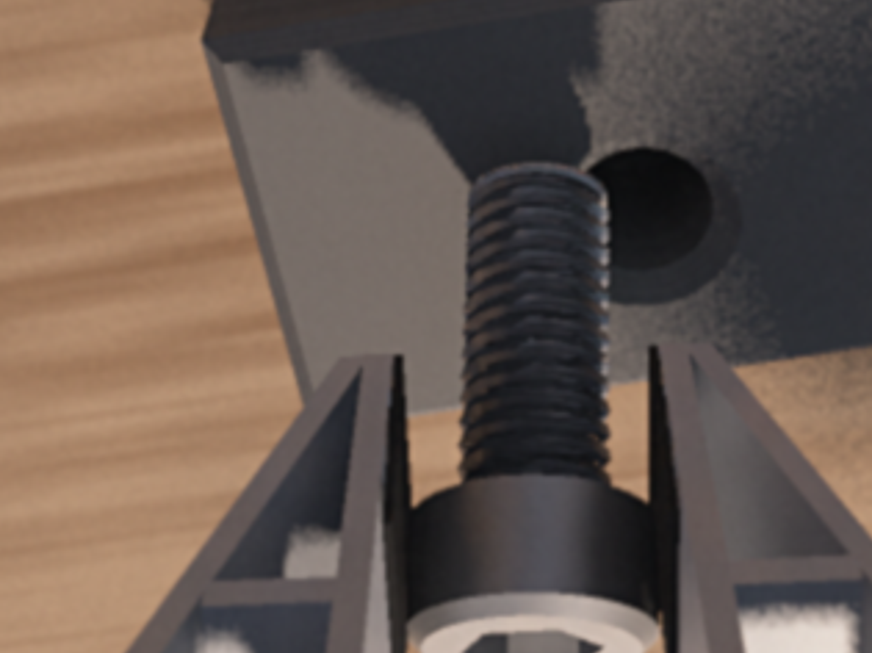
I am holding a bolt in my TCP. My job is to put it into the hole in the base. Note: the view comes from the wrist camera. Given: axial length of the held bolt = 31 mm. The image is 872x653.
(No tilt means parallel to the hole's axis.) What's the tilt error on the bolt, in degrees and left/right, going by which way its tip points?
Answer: 2° right
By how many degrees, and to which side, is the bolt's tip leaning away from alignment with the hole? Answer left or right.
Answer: 2 degrees, right
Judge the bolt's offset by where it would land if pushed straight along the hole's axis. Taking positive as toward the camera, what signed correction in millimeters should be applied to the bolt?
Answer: -4 mm
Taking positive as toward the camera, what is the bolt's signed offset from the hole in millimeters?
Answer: +4 mm
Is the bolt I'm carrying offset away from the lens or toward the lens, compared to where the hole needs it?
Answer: It's offset toward the lens.
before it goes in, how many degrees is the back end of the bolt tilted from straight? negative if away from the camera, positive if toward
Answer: -30°
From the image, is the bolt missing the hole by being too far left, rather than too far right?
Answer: Yes
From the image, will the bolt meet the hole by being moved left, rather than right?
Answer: No
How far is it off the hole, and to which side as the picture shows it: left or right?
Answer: 7 mm to the left
